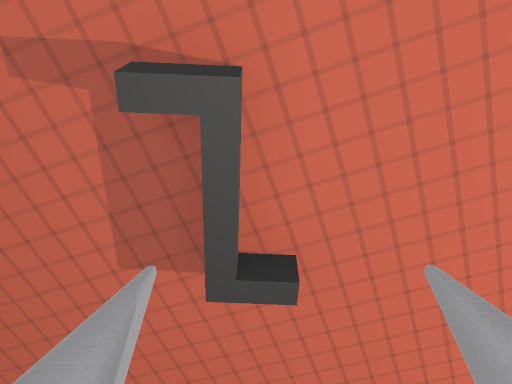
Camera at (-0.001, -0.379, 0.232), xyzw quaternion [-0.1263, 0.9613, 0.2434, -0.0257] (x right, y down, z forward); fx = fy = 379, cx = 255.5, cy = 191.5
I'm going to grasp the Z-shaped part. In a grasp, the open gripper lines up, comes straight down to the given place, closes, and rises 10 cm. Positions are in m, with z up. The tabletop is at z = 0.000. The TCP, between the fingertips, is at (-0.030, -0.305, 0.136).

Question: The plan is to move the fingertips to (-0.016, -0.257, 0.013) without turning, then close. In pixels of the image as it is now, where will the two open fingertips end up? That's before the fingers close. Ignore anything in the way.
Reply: (171, 197) and (301, 197)

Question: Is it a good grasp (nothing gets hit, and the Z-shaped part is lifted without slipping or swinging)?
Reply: Yes.

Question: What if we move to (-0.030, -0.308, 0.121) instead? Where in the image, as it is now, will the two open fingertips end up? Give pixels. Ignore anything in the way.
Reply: (168, 234) and (412, 233)

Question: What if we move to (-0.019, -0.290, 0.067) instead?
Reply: (164, 195) and (338, 194)

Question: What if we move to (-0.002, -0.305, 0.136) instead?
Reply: (67, 251) and (341, 250)

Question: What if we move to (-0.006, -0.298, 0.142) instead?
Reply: (72, 283) and (350, 282)

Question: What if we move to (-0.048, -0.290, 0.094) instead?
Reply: (215, 239) and (410, 238)

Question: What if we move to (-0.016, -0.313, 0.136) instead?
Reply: (113, 239) and (394, 238)

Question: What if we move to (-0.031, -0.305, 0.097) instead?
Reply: (181, 207) and (390, 206)

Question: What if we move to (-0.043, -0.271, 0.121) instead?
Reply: (185, 314) and (399, 314)
